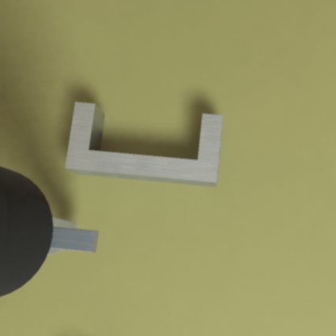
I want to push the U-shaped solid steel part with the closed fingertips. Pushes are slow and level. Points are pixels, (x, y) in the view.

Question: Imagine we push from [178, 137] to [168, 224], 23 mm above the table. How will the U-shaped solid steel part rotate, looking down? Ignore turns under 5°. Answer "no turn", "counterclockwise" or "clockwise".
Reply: clockwise
